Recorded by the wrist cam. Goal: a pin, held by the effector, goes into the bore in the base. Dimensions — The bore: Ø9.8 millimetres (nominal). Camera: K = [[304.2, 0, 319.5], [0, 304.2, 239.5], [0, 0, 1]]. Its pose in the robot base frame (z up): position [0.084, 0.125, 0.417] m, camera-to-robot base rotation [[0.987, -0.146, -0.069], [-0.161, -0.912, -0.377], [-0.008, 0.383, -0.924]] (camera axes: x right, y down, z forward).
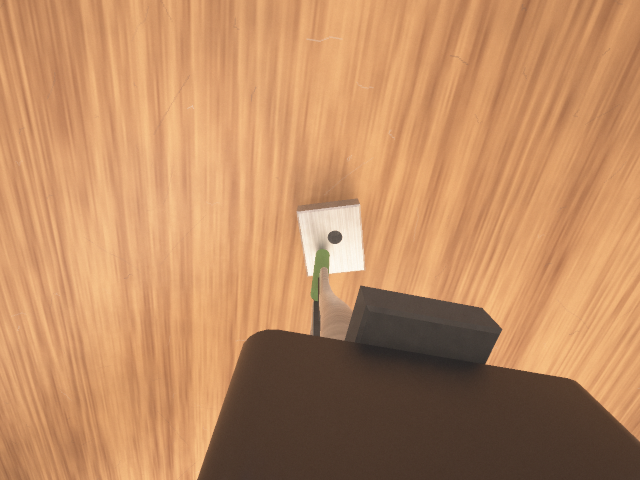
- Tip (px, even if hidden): (322, 254)
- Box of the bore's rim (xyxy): [327, 230, 342, 244]
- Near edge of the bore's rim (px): (334, 230)
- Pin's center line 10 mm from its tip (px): (322, 262)
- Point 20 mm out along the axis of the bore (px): (336, 249)
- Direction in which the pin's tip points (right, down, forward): [0.05, -0.48, 0.88]
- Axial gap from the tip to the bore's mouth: 0.0031 m
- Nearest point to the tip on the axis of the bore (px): (335, 239)
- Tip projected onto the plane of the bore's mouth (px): (322, 252)
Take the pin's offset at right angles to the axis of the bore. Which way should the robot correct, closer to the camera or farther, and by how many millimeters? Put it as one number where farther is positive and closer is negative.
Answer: -10.6 mm
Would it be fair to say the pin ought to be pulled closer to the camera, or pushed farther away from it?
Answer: pulled
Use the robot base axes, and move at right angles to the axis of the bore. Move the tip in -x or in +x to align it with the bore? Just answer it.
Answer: +x
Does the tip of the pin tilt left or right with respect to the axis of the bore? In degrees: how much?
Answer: 3° right
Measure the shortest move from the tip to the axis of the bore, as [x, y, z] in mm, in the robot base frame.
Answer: [9.8, 9.6, 0.0]
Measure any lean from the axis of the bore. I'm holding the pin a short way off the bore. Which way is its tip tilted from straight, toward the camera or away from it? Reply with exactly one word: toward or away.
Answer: toward
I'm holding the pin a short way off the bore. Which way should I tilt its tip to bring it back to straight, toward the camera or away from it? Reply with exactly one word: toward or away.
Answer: away
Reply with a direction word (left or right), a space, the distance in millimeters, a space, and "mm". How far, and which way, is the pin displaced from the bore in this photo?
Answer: left 8.7 mm
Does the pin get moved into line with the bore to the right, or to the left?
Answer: right
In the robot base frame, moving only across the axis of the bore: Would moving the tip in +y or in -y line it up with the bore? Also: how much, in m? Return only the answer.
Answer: 0.0096 m +y
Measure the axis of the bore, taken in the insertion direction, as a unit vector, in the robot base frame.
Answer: [0.00, 0.00, -1.00]
